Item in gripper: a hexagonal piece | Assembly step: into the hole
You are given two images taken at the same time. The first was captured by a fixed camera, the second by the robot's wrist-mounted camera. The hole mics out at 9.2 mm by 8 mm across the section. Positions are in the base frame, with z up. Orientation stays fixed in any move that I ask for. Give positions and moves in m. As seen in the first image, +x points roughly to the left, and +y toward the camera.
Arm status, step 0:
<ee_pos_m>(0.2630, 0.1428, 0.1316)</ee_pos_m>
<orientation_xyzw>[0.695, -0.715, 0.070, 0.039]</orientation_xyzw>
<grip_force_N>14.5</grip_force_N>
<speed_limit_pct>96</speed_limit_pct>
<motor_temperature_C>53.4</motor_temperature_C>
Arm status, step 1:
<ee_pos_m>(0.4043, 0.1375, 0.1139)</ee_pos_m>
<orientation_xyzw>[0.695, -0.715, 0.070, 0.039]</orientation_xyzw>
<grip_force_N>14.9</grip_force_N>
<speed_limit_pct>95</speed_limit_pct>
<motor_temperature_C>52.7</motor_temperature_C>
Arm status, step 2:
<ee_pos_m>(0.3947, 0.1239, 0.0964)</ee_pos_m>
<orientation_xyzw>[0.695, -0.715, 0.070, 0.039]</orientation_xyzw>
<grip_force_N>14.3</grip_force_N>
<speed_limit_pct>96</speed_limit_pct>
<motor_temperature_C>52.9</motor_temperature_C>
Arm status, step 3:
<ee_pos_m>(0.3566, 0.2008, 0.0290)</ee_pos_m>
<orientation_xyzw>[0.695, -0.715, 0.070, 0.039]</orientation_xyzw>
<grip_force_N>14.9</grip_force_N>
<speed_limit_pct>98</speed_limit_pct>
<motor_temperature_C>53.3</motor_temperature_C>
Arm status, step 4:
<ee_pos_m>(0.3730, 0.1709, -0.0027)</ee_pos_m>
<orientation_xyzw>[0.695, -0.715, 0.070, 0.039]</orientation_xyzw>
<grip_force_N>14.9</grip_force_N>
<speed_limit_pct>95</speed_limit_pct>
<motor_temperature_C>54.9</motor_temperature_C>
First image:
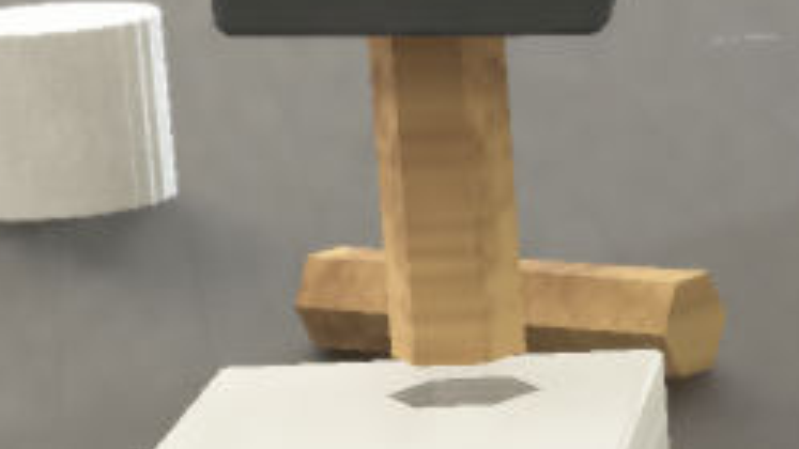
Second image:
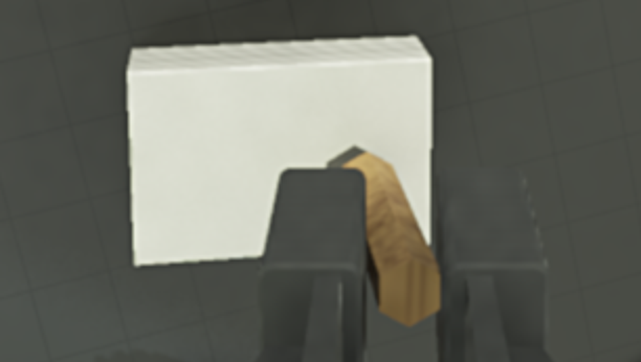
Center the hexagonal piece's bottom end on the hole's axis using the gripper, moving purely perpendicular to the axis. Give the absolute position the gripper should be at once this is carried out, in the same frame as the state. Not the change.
(0.3727, 0.1724, -0.0027)
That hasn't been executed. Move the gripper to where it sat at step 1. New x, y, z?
(0.4043, 0.1375, 0.1139)
